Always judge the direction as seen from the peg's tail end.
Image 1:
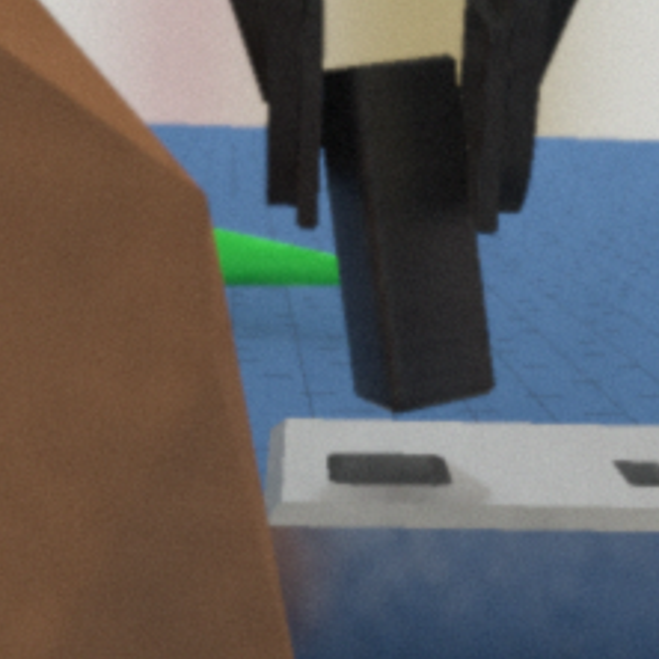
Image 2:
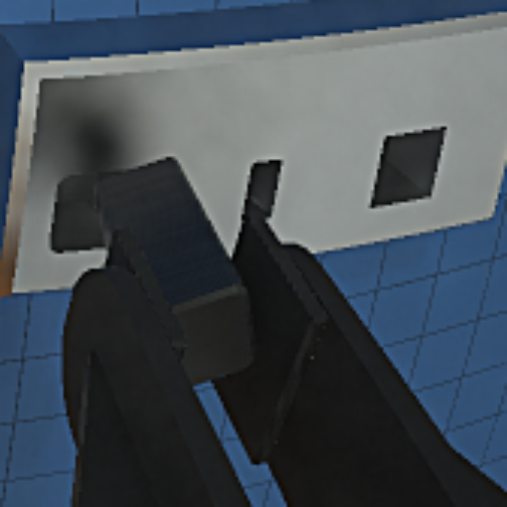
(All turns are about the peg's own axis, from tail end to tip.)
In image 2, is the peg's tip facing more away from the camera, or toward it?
Away

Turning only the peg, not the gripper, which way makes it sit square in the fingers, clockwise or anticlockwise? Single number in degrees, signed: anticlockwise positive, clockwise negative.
-19
